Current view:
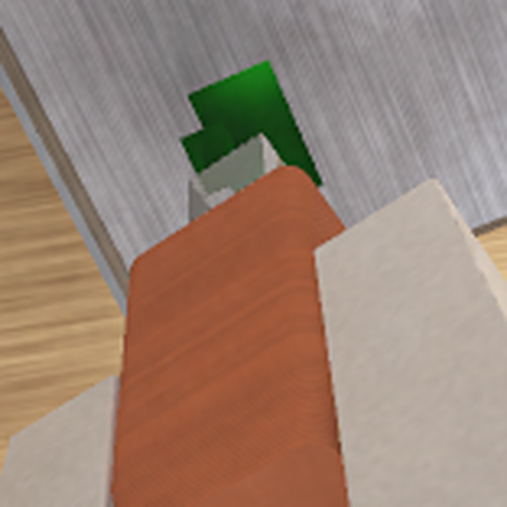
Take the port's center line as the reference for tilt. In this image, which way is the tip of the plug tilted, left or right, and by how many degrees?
Right, 2 degrees

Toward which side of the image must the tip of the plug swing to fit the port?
Left

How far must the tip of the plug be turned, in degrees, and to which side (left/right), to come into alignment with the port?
2 degrees, left

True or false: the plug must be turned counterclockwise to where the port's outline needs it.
False
